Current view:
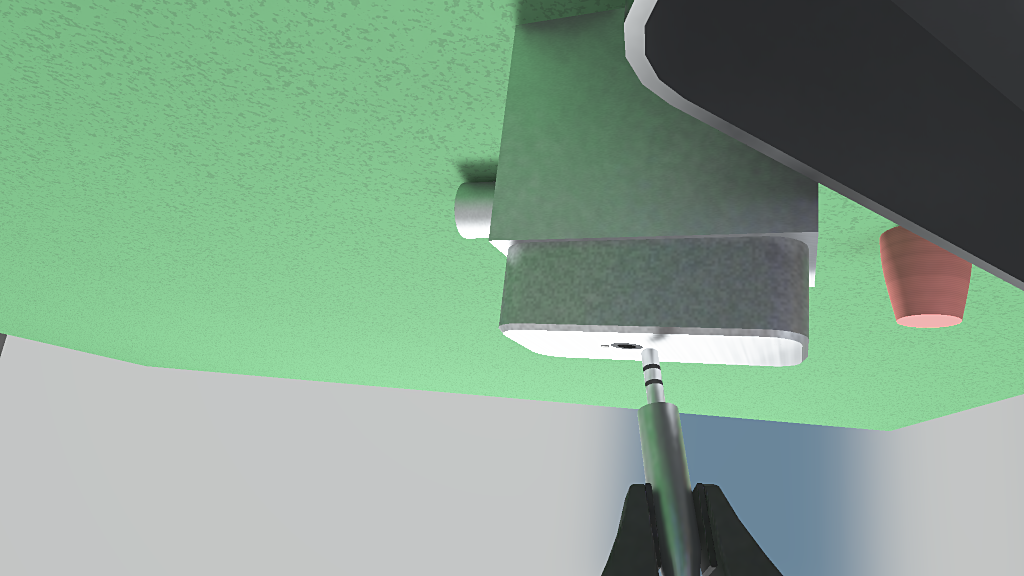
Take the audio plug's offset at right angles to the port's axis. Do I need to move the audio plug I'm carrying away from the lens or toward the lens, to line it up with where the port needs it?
I need to move it away from the lens.

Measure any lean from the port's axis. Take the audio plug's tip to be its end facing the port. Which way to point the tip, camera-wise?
Toward the camera.

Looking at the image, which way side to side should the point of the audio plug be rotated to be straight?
Right

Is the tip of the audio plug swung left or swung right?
It's swung left.

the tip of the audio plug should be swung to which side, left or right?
right

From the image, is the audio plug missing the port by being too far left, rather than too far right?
No

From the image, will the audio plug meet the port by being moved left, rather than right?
Yes
